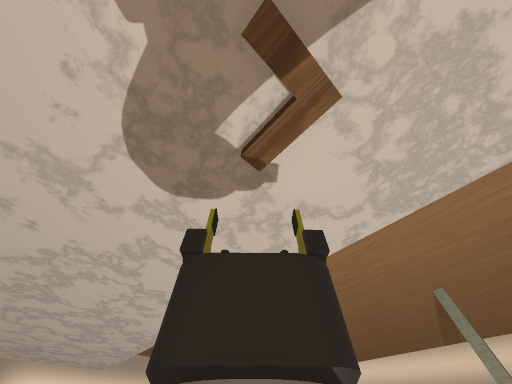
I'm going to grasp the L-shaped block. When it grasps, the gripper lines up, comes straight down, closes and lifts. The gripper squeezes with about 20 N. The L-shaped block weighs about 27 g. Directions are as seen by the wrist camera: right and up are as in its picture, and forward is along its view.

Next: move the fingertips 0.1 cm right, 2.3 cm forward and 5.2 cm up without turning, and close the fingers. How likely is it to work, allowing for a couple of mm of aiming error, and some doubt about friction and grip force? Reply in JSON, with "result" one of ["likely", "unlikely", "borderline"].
{"result": "borderline"}

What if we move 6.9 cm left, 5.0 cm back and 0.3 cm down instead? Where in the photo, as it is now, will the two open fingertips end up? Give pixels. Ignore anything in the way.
(79, 229) and (188, 230)

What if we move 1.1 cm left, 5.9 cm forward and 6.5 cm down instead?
(218, 264) and (272, 264)

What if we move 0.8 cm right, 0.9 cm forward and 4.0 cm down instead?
(229, 258) and (300, 259)

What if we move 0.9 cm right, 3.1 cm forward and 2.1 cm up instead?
(232, 188) and (295, 189)

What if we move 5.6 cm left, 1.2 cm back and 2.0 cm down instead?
(141, 241) and (222, 241)

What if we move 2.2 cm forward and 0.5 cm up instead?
(222, 206) and (288, 206)
